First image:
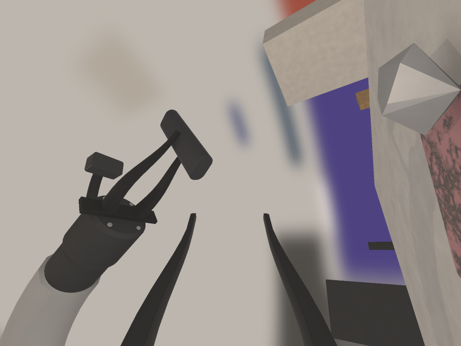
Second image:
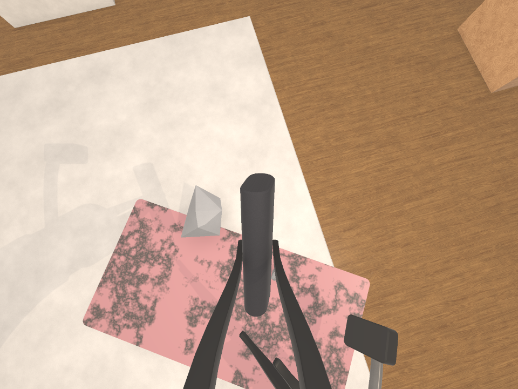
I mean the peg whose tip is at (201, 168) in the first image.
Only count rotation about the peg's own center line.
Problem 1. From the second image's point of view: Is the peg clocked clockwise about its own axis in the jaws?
Yes
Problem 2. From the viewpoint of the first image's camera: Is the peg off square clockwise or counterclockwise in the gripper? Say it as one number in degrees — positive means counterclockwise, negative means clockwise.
13
